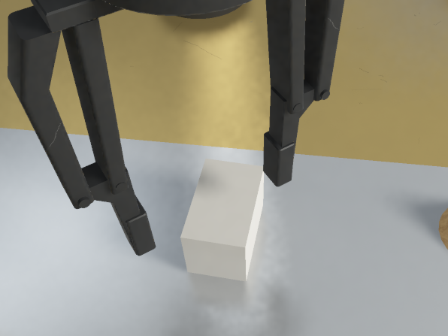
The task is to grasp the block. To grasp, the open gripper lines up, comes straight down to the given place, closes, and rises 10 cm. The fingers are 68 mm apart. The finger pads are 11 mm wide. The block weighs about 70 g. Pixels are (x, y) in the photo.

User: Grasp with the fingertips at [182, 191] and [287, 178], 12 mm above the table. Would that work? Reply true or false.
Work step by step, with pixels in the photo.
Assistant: Way in: clear.
The fingers overlap it by 25 mm from their tips.
They meet a corner or a slope.
That's too steep for friction to hold.
Answer: false
